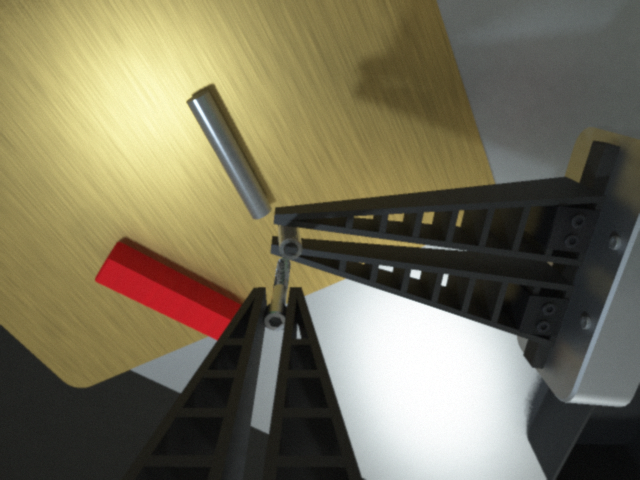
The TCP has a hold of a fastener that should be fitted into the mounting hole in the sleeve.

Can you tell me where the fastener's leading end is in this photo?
(284, 263)
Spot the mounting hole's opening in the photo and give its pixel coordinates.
(290, 249)
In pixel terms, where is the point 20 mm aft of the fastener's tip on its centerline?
(279, 294)
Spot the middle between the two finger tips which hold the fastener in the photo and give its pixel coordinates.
(278, 299)
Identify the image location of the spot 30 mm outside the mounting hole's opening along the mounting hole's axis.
(295, 286)
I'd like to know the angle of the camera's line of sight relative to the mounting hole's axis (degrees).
23
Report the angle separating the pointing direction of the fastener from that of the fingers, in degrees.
0
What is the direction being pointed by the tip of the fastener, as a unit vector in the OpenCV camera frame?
[0.01, -0.48, 0.88]
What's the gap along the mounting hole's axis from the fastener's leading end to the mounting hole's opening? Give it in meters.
0.0016 m
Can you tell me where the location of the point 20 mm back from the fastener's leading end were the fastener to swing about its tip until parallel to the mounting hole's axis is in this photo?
(286, 288)
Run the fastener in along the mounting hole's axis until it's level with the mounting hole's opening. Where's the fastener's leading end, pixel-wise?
(284, 261)
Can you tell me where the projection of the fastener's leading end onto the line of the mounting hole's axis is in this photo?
(291, 251)
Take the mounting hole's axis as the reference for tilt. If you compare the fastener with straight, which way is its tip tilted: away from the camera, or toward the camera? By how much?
Toward the camera, 7 degrees
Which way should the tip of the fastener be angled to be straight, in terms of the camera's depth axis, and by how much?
Away from the camera, 7°
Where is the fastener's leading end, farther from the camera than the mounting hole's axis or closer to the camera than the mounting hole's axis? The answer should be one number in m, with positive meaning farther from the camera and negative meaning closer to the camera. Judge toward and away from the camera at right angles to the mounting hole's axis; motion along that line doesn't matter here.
0.0044
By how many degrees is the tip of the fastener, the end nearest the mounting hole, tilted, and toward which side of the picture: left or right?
7° to the right
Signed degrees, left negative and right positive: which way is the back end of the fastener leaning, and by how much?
-7°
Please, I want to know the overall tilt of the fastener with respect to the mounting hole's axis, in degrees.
10
